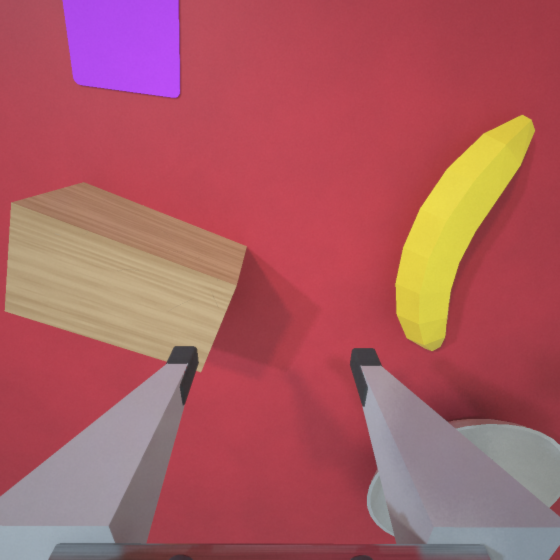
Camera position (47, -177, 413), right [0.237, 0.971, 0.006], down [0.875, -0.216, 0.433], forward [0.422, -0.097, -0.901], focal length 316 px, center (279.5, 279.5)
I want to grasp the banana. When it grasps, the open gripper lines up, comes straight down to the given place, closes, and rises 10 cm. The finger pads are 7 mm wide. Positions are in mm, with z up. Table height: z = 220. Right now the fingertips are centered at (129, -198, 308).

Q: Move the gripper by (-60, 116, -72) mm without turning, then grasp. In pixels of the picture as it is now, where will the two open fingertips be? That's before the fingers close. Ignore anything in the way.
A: (407, 126) and (531, 128)

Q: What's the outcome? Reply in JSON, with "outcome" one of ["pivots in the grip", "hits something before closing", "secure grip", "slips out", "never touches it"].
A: {"outcome": "slips out"}

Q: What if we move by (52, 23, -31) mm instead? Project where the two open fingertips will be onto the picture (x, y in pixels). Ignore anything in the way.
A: (282, 382) and (393, 383)

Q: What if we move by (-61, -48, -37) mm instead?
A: (69, 217) and (210, 219)

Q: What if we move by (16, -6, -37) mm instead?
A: (213, 335) and (329, 337)

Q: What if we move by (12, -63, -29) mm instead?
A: (106, 359) and (225, 361)

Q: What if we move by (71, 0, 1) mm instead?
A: (246, 465) and (370, 466)

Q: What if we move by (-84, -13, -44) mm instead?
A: (125, 143) and (272, 146)

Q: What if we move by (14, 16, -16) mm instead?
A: (249, 349) and (381, 350)

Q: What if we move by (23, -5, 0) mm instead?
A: (204, 397) and (345, 398)
